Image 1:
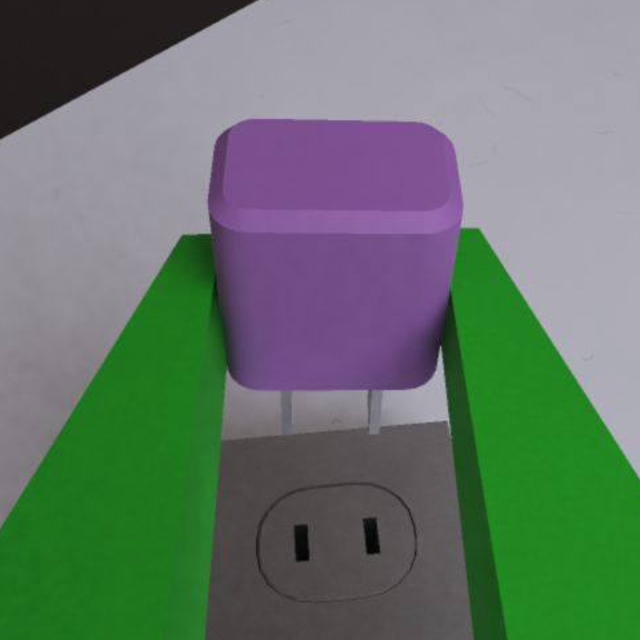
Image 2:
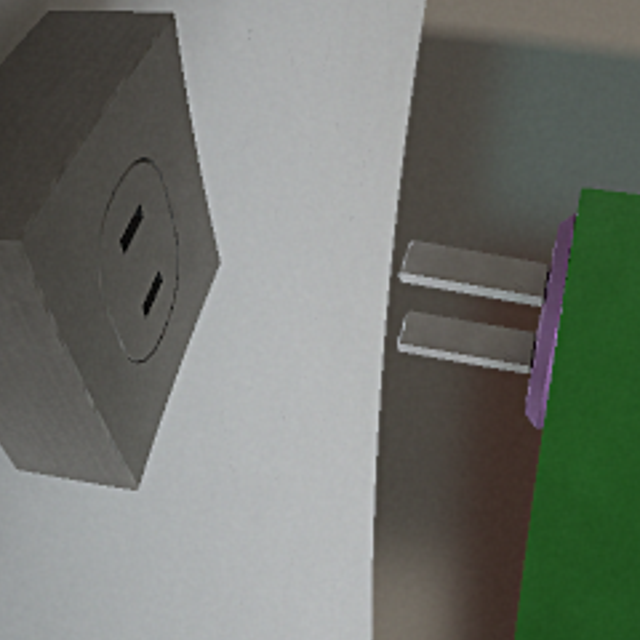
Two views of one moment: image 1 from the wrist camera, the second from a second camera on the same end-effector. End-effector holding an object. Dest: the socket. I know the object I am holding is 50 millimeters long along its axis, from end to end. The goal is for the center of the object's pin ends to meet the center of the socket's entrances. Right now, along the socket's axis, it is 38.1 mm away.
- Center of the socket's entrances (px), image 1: [336, 539]
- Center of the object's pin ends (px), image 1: [330, 418]
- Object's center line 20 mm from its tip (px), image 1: [332, 334]
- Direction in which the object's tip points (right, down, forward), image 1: [-0.06, 0.67, 0.74]
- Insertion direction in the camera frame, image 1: [-0.02, 0.71, 0.70]
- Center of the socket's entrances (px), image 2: [142, 262]
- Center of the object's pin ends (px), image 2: [402, 296]
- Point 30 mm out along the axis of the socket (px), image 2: [345, 282]
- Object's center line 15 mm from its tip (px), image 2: [514, 316]
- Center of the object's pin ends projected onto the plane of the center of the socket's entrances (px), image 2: [139, 269]
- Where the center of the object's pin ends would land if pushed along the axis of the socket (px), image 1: [337, 546]

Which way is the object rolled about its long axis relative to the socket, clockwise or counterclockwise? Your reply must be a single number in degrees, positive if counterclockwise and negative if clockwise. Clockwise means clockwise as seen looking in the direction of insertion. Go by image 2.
-4

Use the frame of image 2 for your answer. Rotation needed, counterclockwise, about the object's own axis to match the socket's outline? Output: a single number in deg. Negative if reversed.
4

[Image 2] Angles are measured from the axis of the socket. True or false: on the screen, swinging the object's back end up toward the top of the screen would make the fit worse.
False

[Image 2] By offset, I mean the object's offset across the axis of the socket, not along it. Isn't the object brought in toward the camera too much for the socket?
Yes

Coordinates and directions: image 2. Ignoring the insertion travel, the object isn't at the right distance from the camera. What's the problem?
It's too close to the camera.

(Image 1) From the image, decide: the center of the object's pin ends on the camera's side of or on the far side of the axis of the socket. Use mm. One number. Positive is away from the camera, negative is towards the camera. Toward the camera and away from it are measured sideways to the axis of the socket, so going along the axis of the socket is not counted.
-1.4

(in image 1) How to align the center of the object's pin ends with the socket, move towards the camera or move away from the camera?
Away
